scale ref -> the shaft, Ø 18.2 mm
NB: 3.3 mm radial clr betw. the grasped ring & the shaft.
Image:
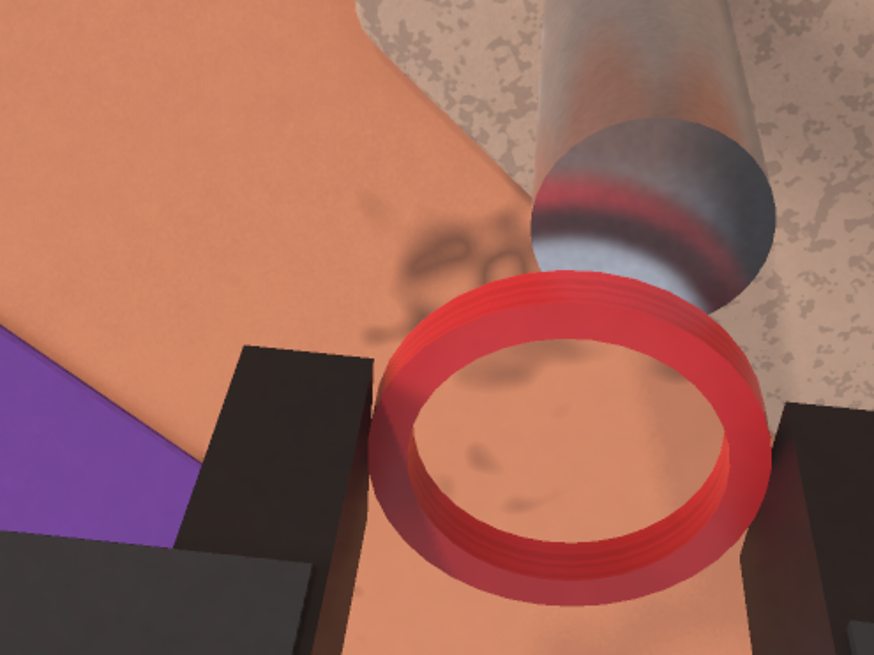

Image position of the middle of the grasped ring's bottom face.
x=567, y=431

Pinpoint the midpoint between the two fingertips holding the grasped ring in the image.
x=565, y=447

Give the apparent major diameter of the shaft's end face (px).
245

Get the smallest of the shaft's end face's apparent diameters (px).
208

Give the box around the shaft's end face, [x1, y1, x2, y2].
[531, 118, 775, 328]

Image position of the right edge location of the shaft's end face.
x=775, y=224

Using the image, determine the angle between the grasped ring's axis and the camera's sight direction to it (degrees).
40

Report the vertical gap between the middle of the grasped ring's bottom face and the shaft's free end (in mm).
4.5

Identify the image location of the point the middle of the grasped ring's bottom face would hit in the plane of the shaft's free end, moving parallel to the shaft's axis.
x=567, y=397

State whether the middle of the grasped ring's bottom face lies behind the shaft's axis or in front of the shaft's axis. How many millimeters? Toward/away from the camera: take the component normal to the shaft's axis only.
15.8 mm behind

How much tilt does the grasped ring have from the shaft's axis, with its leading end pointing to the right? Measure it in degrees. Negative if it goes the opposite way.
0

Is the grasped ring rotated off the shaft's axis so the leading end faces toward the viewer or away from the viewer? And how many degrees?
0°
